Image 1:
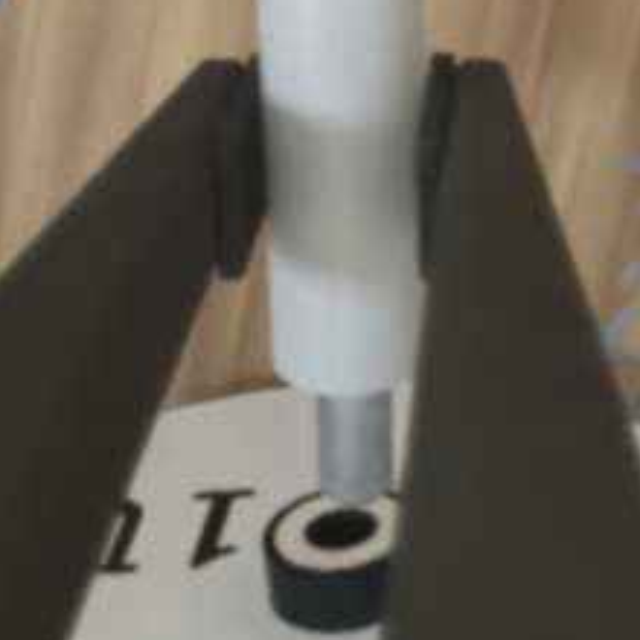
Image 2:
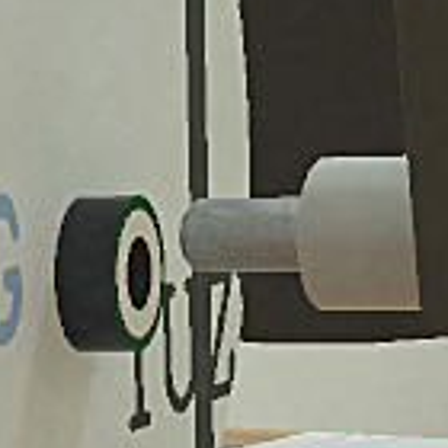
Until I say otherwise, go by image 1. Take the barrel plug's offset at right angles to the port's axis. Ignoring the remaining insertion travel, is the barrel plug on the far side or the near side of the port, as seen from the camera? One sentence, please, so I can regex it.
It is on the near side.
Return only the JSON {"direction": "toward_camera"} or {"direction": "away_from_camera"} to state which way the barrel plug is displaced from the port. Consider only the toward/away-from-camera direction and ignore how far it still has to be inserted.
{"direction": "toward_camera"}
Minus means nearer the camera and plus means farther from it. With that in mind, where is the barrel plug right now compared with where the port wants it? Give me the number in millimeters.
-3.3 mm
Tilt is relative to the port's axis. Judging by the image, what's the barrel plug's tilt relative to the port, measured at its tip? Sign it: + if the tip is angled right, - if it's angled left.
-4°
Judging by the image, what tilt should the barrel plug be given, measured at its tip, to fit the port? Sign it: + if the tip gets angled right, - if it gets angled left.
4°
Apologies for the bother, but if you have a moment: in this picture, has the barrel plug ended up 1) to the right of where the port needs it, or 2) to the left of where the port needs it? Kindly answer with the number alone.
1
